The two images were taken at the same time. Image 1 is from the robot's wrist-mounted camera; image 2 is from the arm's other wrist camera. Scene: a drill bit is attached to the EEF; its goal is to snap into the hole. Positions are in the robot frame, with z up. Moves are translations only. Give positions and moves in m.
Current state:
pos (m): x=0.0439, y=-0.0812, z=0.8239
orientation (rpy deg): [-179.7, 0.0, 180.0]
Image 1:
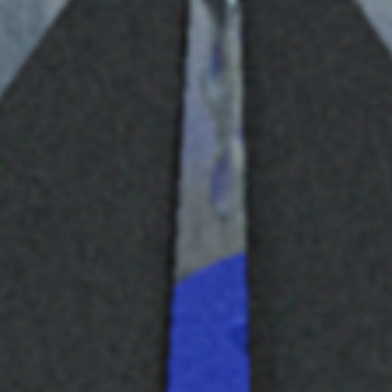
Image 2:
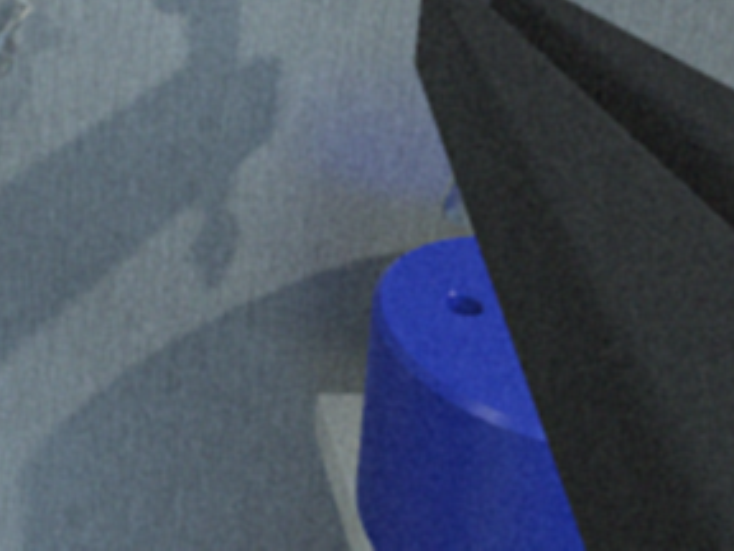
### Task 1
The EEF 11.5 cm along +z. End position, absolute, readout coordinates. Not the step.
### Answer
x=0.0439, y=-0.0812, z=0.9389
